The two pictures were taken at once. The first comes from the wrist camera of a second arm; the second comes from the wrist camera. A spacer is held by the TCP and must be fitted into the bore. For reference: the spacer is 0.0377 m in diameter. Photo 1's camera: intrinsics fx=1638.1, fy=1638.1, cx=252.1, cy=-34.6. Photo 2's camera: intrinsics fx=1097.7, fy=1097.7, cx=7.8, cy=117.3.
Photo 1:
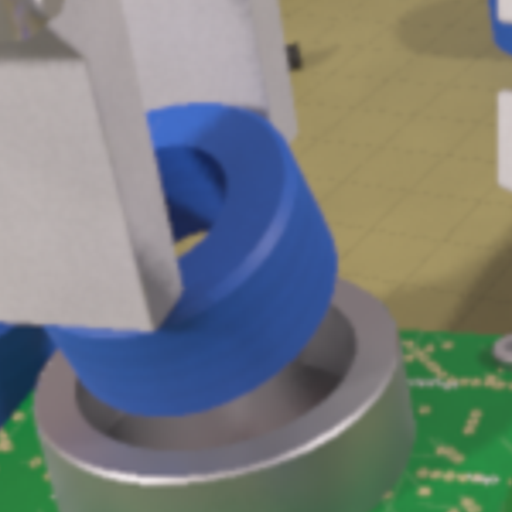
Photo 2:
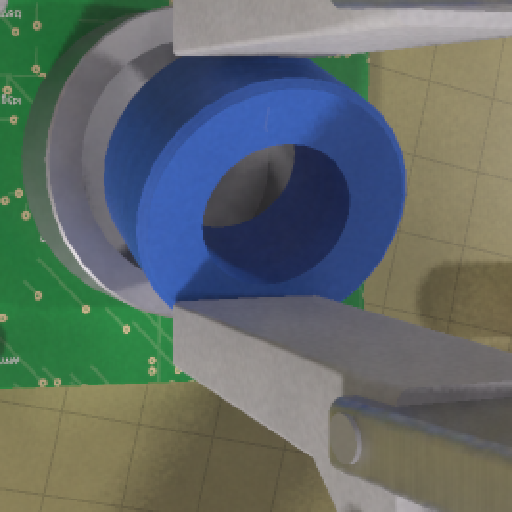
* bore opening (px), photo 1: [215, 361]
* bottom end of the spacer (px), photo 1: [200, 292]
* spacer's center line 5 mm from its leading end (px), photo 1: [186, 268]
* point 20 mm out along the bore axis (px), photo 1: [186, 228]
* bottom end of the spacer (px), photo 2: [228, 164]
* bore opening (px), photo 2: [198, 161]
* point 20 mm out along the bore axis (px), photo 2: [259, 166]
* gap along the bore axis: 11 mm
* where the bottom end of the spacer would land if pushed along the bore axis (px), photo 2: [198, 161]
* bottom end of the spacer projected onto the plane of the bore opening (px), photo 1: [215, 361]

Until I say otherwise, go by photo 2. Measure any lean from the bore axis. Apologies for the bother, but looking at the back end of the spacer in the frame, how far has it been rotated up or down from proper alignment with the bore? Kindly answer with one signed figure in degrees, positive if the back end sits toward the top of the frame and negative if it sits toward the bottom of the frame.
-21°

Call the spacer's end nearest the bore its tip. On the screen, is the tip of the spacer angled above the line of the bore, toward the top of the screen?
Yes

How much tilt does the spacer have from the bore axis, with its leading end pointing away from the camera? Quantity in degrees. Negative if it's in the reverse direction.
1

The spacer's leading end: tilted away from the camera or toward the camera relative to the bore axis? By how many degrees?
away, 1 deg

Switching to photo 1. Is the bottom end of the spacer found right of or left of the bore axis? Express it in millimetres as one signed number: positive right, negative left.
0
